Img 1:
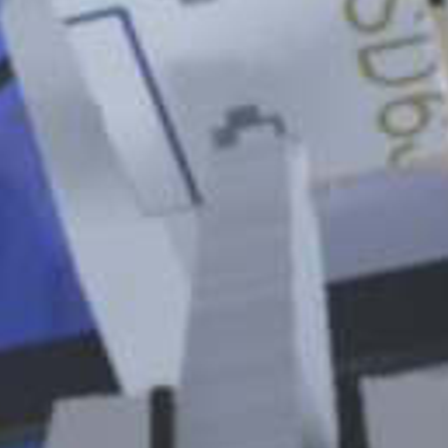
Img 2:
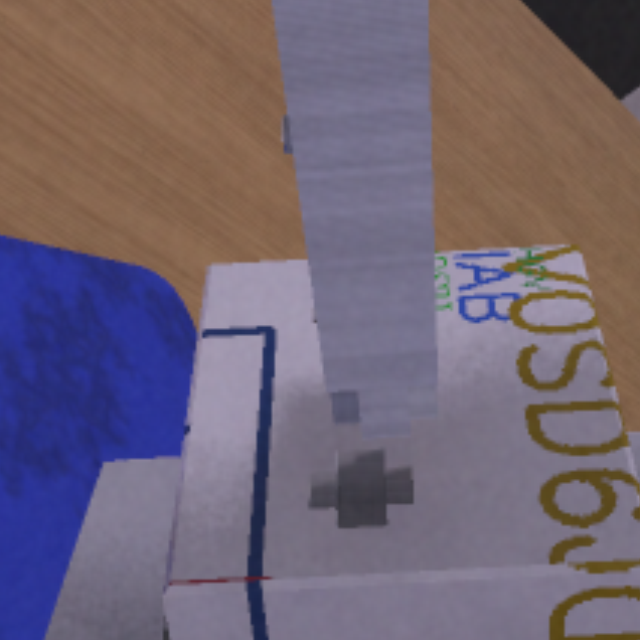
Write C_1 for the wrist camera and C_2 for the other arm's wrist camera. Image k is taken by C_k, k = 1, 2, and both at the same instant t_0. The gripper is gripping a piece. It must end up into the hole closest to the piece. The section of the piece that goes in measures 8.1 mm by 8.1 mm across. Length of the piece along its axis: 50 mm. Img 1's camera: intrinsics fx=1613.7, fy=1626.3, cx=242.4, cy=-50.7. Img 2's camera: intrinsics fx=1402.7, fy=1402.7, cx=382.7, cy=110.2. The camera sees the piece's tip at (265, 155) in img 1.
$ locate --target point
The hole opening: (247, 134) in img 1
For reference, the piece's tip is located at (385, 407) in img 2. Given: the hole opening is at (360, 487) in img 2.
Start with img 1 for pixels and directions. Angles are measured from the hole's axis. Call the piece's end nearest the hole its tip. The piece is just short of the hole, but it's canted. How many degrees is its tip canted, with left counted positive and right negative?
-2°
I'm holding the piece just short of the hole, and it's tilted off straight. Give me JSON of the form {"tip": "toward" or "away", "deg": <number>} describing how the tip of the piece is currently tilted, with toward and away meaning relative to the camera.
{"tip": "away", "deg": 6}
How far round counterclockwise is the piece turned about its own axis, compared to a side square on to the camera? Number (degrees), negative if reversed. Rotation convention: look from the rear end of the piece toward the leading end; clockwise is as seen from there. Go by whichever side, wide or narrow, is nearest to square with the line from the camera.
16
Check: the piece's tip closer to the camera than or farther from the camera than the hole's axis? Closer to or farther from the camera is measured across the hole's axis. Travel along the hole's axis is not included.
Closer
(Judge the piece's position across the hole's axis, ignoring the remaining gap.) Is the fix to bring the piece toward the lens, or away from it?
Away from the lens, 3 mm.
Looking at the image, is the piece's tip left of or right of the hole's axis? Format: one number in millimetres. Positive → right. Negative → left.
2
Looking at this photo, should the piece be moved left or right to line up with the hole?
It should be moved left.
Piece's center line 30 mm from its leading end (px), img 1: (262, 358)
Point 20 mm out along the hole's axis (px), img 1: (253, 271)
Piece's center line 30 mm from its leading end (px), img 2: (356, 55)
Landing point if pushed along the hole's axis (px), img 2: (388, 465)
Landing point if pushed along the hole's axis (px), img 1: (263, 115)
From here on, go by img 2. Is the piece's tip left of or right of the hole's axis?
Right
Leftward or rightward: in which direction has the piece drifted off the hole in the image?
Rightward
